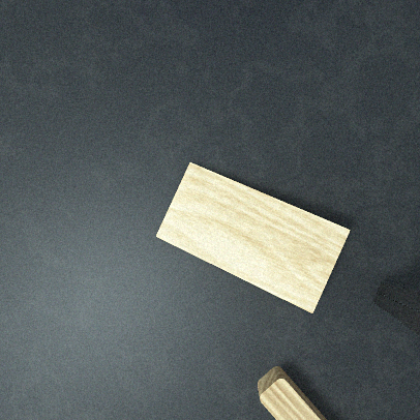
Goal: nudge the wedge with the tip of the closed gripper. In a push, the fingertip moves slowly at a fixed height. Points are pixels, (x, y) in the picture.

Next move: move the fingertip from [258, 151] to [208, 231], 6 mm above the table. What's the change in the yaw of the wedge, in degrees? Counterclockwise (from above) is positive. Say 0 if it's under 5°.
37

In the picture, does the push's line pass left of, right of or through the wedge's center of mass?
Left of it
